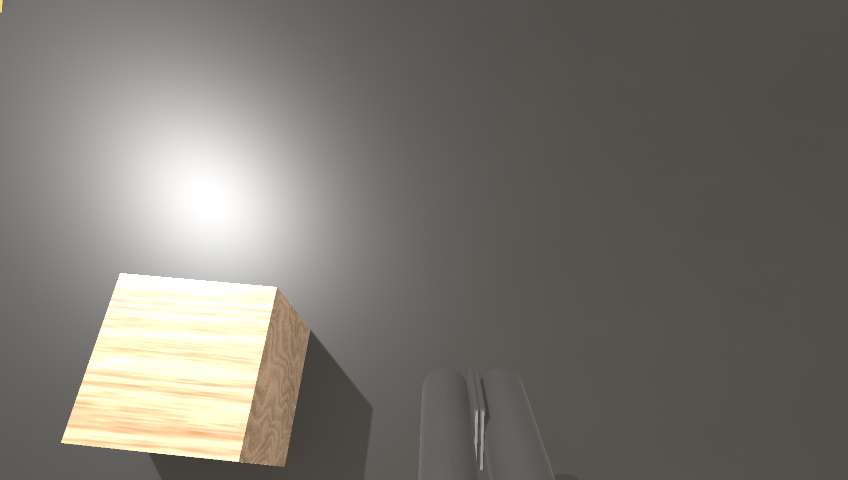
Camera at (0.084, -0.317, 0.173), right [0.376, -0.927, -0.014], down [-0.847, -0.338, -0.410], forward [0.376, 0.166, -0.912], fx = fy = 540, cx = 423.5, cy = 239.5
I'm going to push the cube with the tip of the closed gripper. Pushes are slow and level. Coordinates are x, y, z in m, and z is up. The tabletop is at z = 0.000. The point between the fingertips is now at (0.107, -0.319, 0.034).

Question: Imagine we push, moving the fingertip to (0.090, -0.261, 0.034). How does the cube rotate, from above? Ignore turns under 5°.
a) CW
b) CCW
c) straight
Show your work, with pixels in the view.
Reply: The push goes from (472, 394) to (238, 371).
In the view, it goes mostly left.
The center of mass is at (207, 376). Projected to the push's height, it's at (188, 367).
The push's line passes through the center of mass.
Pushing left, through the center of mass, slides it with almost no turn.
Answer: c
